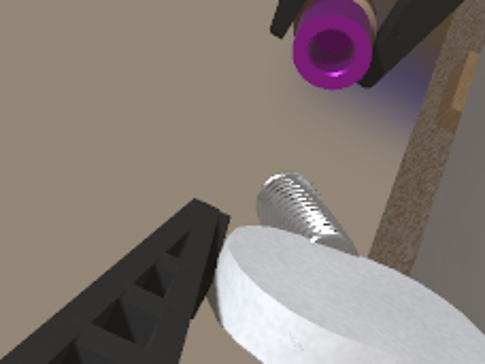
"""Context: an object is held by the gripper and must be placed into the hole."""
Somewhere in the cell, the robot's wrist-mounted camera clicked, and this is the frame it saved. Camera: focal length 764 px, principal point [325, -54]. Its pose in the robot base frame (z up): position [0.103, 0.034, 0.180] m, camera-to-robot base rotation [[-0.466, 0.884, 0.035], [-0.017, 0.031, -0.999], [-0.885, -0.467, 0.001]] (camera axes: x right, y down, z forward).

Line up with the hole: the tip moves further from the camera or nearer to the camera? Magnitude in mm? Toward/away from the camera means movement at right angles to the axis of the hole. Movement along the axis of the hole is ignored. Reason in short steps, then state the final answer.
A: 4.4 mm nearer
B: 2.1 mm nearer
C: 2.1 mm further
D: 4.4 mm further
Tip at [285, 200], hole at [331, 52]
Gap along the axis ≈ 66.1 mm
Pushed straight in, it lands at [313, 57]
Its miss has a component of 8.2 px further from the camera
Scale that way ≈ 3.92 px/mm
Offset = 8.2 / 3.92 = 2.1 mm
Final answer: B
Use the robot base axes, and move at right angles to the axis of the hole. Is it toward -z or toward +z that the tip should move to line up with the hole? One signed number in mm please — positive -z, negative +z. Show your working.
Move to the right ≈ 4.3 mm, along [-0.32, 0.01, -0.95]
Move further from the camera ≈ -2.1 mm, along [0.93, -0.17, -0.32]
z: 4.3 × -0.95 + -2.1 × -0.32 = -3.4 mm
Final answer: 3.4
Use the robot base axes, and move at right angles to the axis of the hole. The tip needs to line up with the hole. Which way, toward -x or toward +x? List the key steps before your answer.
Move to the right ≈ 4.3 mm, along [-0.32, 0.01, -0.95]
Move further from the camera ≈ -2.1 mm, along [0.93, -0.17, -0.32]
x: 4.3 × -0.32 + -2.1 × 0.93 = -3.3 mm
Final answer: -x
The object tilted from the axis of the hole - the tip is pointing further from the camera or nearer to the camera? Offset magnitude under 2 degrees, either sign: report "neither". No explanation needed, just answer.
Further
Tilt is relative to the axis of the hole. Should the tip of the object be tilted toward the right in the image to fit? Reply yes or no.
yes
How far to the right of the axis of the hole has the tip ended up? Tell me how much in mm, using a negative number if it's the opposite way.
-4.3
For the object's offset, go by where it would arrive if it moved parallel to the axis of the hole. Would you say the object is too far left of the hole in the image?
Yes
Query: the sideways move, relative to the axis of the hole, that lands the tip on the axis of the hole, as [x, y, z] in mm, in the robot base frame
[-3.3, 0.4, -3.4]
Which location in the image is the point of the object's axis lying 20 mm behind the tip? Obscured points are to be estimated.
[319, 260]
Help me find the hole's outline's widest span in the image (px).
45
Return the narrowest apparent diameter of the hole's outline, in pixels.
43
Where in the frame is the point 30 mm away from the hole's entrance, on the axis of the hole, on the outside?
[325, 101]
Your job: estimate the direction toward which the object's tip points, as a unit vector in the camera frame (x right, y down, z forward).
[-0.28, -0.08, 0.96]
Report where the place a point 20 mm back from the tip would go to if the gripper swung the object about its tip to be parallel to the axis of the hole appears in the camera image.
[270, 280]
